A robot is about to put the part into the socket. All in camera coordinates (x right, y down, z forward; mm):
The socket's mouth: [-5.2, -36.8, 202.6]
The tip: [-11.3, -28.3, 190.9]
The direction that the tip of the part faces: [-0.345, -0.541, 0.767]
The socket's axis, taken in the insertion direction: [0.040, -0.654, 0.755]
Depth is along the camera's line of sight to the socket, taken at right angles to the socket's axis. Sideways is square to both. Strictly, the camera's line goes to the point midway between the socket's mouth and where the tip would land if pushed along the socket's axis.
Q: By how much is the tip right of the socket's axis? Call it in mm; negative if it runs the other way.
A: -5.7
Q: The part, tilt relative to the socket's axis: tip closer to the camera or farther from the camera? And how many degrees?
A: Farther, 9 degrees
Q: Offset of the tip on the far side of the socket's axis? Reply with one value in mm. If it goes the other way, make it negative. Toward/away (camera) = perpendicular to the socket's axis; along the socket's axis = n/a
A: -0.4
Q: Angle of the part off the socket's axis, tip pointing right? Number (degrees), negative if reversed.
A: -21
